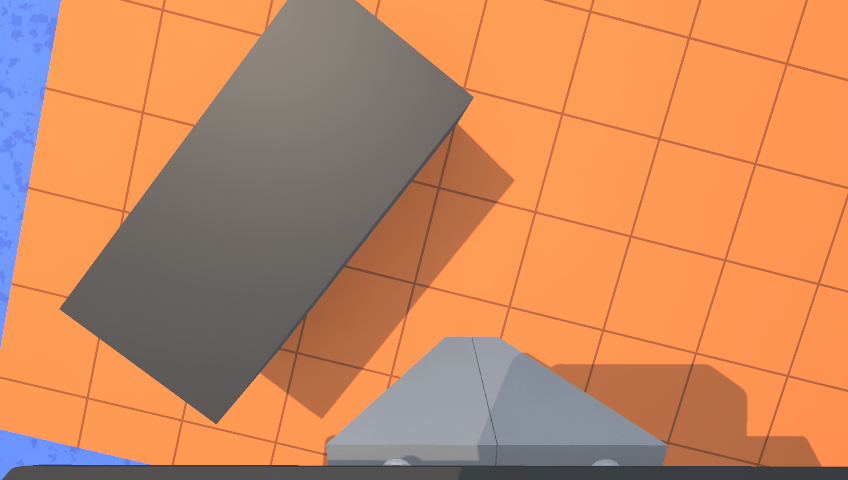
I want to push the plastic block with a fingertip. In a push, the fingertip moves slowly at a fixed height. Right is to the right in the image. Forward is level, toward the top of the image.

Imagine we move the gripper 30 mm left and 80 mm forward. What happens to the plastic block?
It slides, and turns counterclockwise by about 35° (seen from above).

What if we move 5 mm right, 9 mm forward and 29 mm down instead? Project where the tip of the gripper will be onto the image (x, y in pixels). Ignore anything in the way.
(479, 289)

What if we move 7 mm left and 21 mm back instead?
(445, 423)
